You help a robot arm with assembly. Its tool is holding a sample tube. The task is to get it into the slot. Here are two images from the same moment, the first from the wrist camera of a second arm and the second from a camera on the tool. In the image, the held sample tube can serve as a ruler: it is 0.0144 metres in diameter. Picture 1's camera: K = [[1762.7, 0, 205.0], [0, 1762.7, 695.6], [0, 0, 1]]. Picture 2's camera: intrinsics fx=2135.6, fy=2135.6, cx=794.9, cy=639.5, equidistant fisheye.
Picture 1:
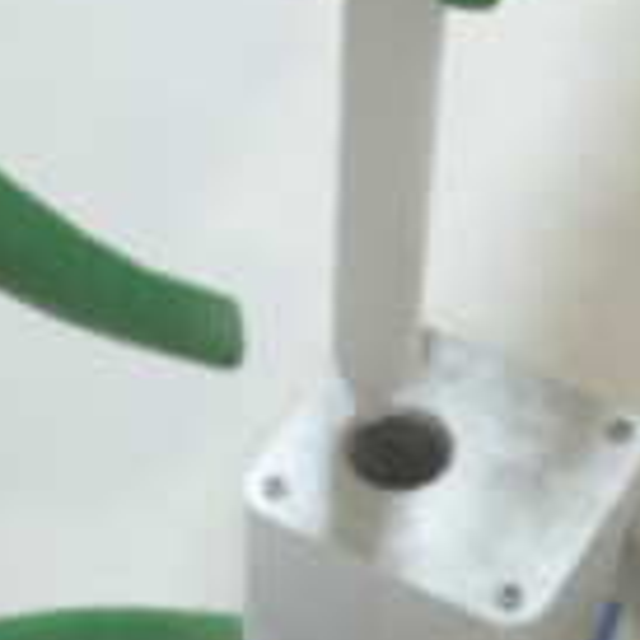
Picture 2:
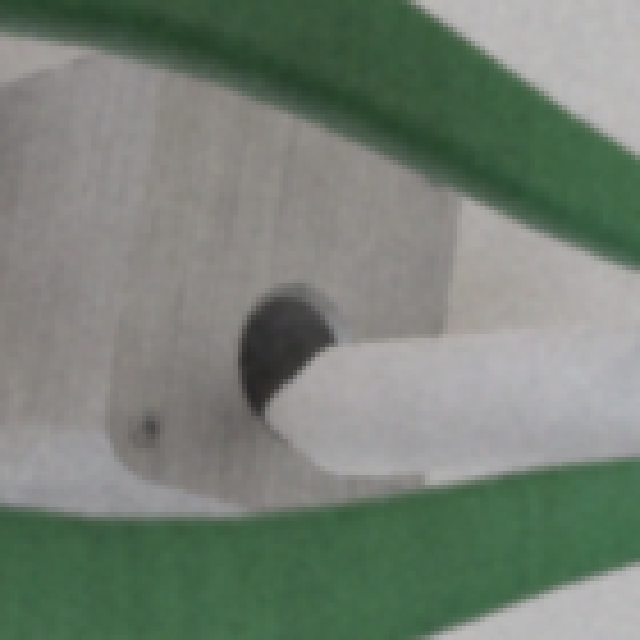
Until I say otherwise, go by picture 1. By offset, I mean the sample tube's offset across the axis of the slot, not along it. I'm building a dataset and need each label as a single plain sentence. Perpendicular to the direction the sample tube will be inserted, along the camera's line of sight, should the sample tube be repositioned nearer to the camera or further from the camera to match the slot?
It should be repositioned nearer to the camera.
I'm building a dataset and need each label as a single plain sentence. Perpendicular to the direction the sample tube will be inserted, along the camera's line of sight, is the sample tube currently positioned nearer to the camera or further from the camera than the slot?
It is positioned further from the camera.
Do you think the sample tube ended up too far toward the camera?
No
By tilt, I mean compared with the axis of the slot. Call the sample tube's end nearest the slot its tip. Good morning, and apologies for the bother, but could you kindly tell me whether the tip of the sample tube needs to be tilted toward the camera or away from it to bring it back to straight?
Away
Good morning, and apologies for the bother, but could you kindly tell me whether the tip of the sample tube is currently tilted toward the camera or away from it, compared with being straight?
Toward
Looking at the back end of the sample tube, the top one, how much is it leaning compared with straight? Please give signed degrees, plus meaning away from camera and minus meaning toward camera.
+7°
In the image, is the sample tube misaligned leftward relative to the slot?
Yes
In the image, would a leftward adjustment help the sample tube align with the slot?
No
